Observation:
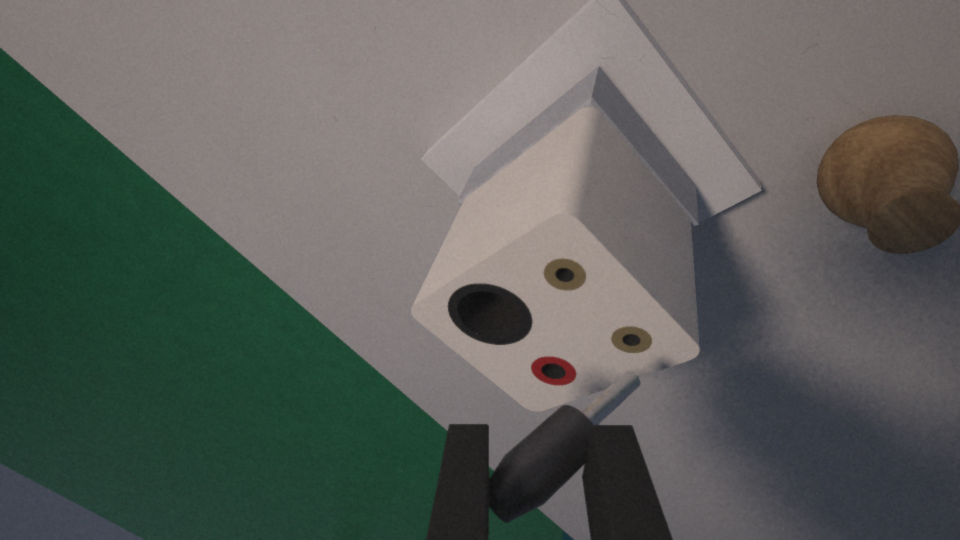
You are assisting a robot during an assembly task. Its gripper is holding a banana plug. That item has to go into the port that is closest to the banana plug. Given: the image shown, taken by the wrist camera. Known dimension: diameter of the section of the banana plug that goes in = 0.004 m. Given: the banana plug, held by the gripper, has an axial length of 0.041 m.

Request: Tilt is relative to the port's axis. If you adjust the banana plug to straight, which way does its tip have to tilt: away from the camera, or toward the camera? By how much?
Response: Toward the camera, 6 degrees
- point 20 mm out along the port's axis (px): [627, 409]
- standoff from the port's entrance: 15.7 mm
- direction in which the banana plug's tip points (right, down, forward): [0.74, -0.45, 0.50]
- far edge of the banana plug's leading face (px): [633, 381]
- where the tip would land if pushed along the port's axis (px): [636, 324]

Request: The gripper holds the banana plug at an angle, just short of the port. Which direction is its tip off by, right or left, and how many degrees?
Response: Right, 33 degrees

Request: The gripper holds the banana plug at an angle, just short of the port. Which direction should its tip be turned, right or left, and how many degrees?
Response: Left, 33 degrees
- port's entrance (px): [631, 339]
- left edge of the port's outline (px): [622, 339]

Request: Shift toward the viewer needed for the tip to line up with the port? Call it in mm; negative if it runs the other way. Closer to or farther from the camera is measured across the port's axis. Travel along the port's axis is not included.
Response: -5.6

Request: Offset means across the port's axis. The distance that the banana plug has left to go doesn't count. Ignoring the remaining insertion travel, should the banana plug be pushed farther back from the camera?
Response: Yes.
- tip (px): [634, 377]
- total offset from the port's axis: 5.7 mm
